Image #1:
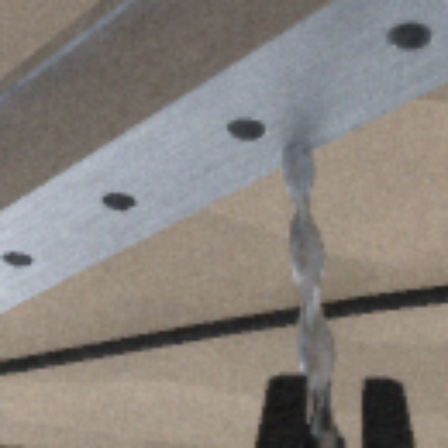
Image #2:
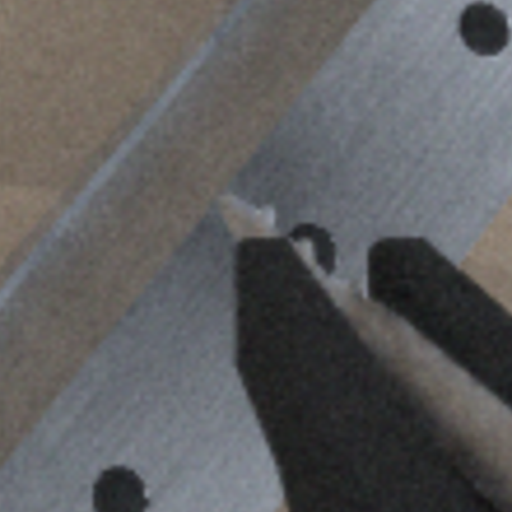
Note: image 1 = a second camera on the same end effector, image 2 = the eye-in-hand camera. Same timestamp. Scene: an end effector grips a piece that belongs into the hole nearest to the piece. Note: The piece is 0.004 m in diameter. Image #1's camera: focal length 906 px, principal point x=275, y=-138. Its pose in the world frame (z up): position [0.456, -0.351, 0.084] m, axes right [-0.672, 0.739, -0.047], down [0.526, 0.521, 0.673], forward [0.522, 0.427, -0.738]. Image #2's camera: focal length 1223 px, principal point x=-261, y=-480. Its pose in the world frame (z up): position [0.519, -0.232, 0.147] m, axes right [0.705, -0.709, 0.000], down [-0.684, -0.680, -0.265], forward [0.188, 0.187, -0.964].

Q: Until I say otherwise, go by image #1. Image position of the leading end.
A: x=297, y=149

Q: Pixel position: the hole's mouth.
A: x=246, y=130

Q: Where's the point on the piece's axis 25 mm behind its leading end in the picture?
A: x=319, y=378

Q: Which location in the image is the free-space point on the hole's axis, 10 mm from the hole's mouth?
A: x=240, y=211

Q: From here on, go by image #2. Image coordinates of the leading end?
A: x=241, y=212

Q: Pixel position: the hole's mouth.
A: x=311, y=253

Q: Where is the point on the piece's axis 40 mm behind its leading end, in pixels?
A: x=435, y=392

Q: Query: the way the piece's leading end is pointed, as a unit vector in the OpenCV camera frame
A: [0.12, 0.28, 0.95]

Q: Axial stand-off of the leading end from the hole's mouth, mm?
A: 0 mm

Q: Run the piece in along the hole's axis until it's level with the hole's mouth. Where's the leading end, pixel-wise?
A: x=239, y=211

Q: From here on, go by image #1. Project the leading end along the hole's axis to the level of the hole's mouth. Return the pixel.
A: x=297, y=146

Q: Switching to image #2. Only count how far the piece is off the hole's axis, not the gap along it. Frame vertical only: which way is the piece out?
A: Toward the top

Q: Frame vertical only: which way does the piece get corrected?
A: Toward the bottom

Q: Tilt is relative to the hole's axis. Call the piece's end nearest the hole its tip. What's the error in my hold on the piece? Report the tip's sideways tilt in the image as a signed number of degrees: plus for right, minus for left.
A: 6.6°

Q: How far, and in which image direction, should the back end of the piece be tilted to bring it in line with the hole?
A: 6.6° to the right

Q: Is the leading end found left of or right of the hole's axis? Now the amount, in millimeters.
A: Left, 6 mm

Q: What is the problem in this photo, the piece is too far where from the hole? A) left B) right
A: A
